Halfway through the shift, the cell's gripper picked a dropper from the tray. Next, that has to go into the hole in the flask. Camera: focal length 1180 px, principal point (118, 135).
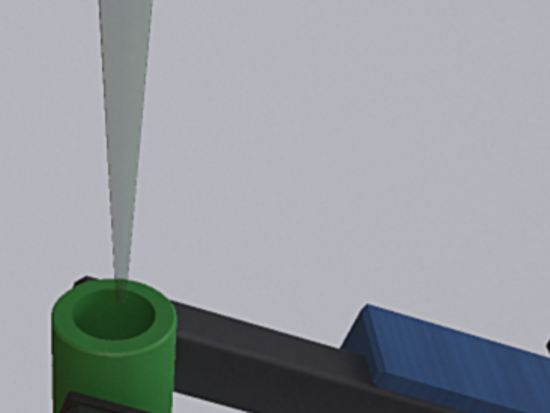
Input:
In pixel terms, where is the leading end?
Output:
(120, 300)
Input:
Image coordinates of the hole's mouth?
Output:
(113, 313)
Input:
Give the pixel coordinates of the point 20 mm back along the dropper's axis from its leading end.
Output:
(122, 181)
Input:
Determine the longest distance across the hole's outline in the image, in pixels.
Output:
83
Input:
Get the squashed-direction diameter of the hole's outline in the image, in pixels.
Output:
51
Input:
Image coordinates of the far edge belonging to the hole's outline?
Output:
(114, 288)
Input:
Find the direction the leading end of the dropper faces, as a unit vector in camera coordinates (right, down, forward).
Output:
[-0.01, 0.94, 0.35]
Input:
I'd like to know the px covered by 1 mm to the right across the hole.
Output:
6.3
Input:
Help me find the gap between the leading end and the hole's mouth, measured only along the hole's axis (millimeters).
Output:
5.4
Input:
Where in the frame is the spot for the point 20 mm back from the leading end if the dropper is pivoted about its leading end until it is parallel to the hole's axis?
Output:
(123, 190)
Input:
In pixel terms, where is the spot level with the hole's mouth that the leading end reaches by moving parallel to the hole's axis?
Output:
(120, 328)
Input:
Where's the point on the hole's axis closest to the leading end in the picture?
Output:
(114, 286)
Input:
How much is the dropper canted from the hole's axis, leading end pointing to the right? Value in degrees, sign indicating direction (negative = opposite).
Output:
0
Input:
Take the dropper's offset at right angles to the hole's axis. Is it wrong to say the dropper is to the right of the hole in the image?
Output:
No
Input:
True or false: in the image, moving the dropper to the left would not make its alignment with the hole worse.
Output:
True
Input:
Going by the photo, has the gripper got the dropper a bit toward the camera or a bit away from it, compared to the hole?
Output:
A bit toward the camera, 3.8 mm.
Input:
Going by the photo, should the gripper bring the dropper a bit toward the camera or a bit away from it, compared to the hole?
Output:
A bit away from the camera, 3.8 mm.
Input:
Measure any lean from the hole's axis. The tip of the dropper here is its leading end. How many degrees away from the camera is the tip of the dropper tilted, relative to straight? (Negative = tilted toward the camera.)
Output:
-8°
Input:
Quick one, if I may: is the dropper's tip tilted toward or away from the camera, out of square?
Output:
Toward
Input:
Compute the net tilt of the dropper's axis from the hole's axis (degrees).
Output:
8
